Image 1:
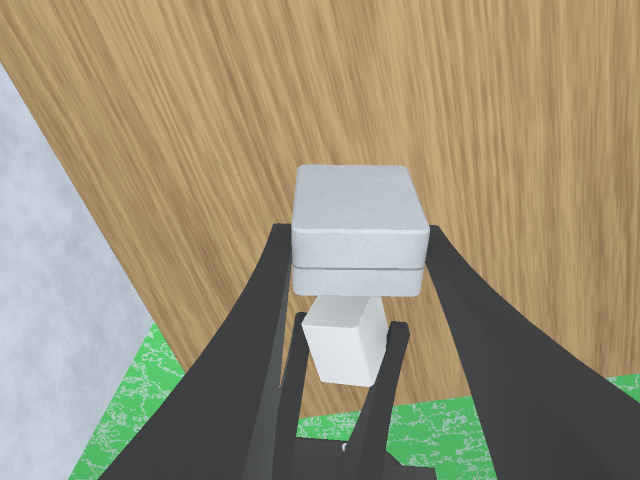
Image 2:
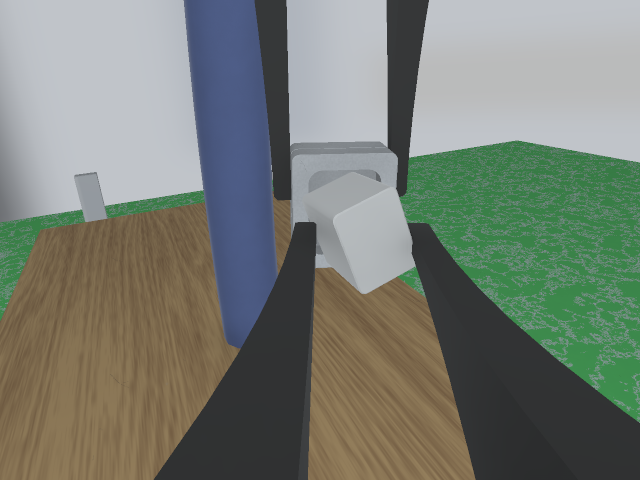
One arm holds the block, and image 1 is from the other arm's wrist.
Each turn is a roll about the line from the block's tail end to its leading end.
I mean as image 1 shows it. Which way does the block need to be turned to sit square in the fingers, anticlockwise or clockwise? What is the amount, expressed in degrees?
22° anticlockwise
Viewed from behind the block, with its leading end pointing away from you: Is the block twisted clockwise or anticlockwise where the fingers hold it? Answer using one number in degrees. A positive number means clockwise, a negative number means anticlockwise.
-22
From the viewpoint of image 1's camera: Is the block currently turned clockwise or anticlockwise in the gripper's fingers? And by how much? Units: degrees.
22° clockwise
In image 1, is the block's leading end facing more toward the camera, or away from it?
toward
